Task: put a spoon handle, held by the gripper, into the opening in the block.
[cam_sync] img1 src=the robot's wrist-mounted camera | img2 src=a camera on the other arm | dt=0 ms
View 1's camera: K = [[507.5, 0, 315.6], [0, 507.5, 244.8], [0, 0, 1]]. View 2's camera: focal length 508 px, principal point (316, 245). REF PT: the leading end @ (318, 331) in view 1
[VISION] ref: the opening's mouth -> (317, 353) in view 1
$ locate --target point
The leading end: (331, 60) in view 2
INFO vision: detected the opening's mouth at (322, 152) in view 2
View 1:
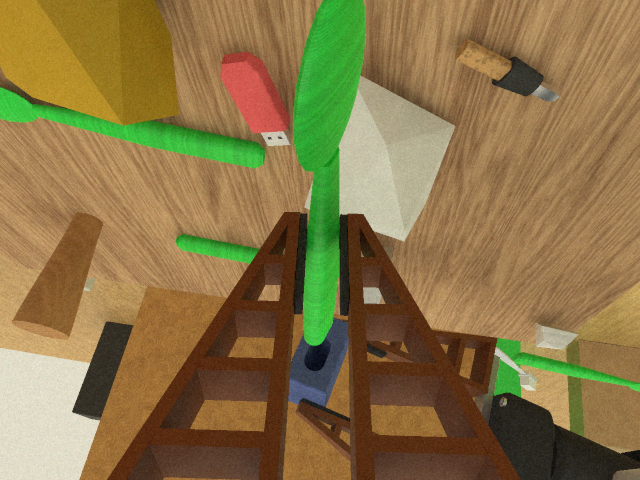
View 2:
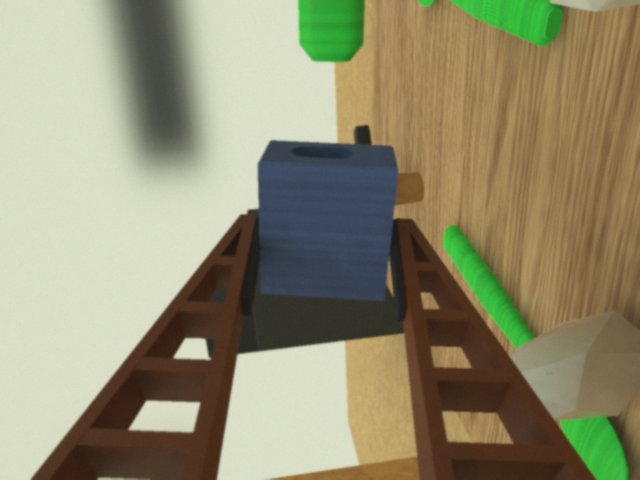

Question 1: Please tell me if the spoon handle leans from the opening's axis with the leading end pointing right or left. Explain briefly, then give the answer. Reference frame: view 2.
Leading end at (331, 60)
10 mm back along its center line: (331, 18)
If it were straight, that would be at (332, 18)
The difference has a component of 1.5 px left
At about 4.05 px/mm, that's 1.5 / 4.05 = 0.4 mm
Its tail end leans asin(0.4 / 10) = 2° that way, so its leading end points right
Answer: Right
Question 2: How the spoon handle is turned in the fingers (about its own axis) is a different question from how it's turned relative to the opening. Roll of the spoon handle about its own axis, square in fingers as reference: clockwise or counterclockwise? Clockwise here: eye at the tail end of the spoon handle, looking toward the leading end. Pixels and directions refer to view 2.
Clockwise
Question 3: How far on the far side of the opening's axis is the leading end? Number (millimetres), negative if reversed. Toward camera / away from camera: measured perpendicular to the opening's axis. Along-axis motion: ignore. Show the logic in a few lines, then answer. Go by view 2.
View 2: leading end at (331, 60), opening at (322, 152)
View 1: leading end at (318, 331), opening at (317, 353)
Let g be the gap along the axis, d the offset away from view 2's camera, and s the offset to the right in view 2
s ≈ 1.5 mm
In view 2 it looks 23.2 mm out along the axis: 0.95 g + 0.3 d = 23.2
In view 1 it looks -0.5 mm across the axis (right is positive): -0.97 d + 0.25 s = -0.5
Solving: g = 24.1 mm, d = 0.9 mm
Answer: 0.9
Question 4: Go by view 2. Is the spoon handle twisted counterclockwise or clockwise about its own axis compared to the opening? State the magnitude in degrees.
Clockwise, 6°
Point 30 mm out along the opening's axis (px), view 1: (319, 329)
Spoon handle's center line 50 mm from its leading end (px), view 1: (320, 282)
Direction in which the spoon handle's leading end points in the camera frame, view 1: [-0.01, 0.49, 0.87]
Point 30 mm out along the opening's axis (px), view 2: (326, 35)
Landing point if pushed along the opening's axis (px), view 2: (327, 151)
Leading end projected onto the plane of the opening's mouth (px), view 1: (316, 350)
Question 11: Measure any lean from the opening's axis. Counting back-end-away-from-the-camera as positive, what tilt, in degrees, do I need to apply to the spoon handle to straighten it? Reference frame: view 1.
2 degrees
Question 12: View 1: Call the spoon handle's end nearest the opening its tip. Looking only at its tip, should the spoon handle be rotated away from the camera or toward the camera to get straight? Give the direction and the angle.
Toward the camera, 2°
